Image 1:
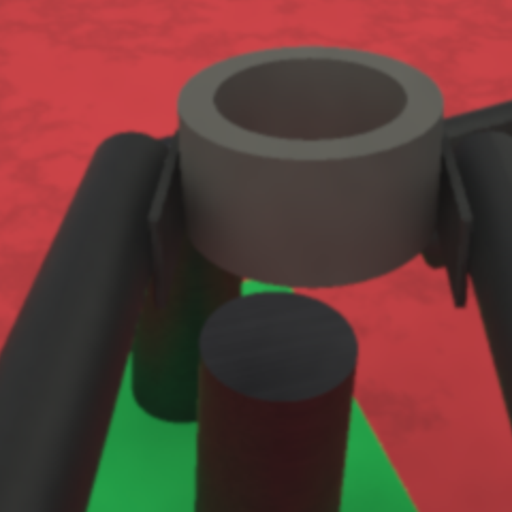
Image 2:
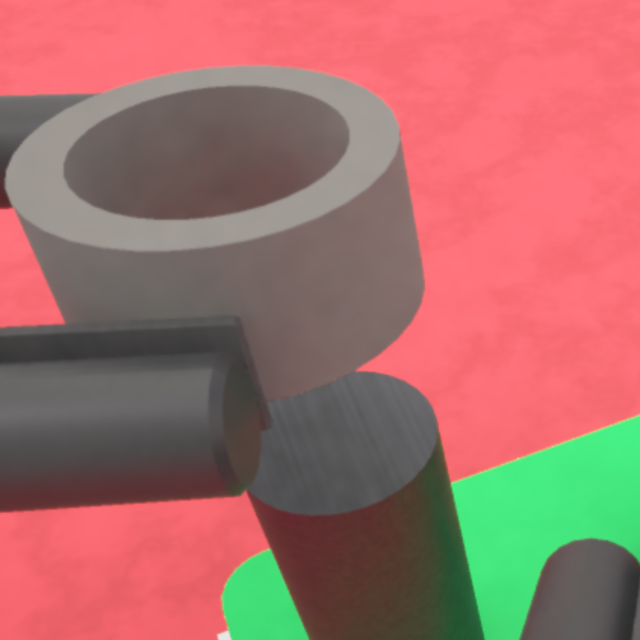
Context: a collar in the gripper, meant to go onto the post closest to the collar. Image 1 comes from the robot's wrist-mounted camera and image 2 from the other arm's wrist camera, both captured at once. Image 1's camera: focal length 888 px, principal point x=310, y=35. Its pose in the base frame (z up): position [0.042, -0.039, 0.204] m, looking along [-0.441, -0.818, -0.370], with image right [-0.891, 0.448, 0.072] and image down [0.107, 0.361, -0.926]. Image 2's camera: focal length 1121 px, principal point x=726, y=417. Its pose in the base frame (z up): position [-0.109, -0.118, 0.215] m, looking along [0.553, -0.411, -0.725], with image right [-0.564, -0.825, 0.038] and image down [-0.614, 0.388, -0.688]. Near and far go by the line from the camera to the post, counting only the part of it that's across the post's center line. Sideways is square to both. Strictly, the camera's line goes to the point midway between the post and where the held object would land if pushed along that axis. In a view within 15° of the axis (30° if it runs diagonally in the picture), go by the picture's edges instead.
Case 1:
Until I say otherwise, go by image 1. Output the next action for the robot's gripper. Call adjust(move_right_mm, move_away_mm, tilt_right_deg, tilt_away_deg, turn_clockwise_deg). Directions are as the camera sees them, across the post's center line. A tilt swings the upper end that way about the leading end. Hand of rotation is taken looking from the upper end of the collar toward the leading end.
adjust(-3.0, 2.7, 4, -1, 0)
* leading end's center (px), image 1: x=310, y=211
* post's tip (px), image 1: x=279, y=341
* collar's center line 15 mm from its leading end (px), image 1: x=310, y=113
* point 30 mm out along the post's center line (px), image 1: x=292, y=168
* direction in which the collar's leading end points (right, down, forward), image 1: [0.00, 0.93, 0.36]
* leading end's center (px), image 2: x=256, y=299
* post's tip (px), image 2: x=338, y=438
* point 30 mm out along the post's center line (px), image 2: x=276, y=242
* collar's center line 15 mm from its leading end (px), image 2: x=218, y=171
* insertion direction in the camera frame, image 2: [-0.04, 0.69, 0.73]
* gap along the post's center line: 25 mm
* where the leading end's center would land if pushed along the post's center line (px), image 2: x=311, y=458
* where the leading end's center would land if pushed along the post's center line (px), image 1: x=298, y=355
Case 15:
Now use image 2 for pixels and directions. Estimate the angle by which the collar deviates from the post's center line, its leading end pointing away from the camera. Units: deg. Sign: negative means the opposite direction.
-4
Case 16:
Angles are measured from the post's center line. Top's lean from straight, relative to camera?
4° away from the camera.
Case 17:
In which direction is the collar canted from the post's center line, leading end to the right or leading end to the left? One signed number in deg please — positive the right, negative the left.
-2
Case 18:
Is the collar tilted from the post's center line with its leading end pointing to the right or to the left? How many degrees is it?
left, 2 degrees
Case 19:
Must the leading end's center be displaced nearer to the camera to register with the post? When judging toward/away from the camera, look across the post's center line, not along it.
no
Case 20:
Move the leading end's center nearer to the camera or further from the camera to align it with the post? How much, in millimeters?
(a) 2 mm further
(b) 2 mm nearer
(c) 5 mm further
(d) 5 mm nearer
a
